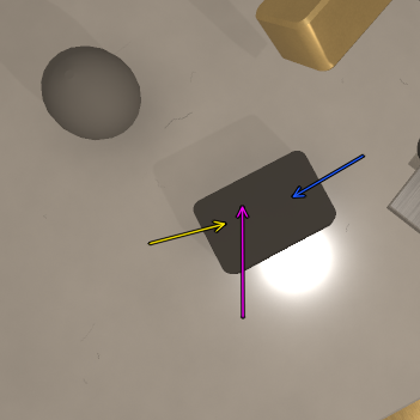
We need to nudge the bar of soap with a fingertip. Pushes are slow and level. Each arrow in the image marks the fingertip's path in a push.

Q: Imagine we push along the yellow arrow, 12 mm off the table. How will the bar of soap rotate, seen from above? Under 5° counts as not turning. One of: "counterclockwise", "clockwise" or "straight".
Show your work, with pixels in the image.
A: The push goes from (149, 243) to (224, 223).
In the image, it goes mostly right.
The center of mass is at (266, 213).
The push's line passes through the center of mass.
Pushing right, through the center of mass, slides it with almost no turn.
Answer: straight
